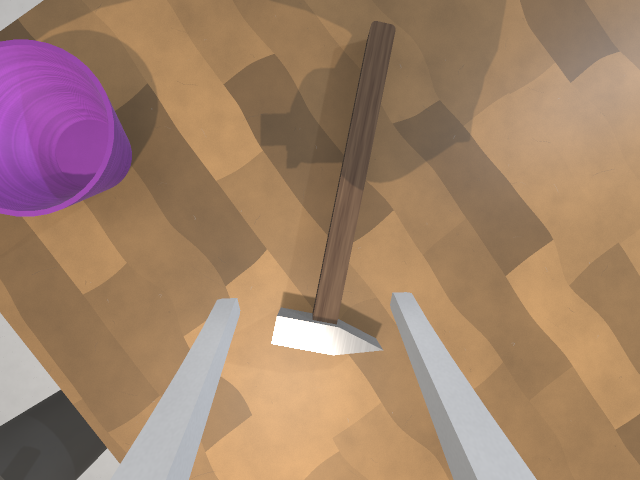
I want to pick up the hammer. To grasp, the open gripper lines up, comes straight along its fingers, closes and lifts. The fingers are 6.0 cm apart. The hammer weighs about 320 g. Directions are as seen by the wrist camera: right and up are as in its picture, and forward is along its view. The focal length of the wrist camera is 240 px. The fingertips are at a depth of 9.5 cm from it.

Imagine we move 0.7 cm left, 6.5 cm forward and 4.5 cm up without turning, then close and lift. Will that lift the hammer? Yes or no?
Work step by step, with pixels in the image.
Open fingertips: [262, 209] and [352, 207]
Their height above the table: 5.0 cm
Way in: clear.
Between the pads: nothing. They close 3.7 cm short of it.
Answer: No

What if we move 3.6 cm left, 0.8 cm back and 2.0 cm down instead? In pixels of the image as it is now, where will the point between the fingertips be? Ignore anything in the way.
[216, 361]

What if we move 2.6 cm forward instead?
[316, 288]
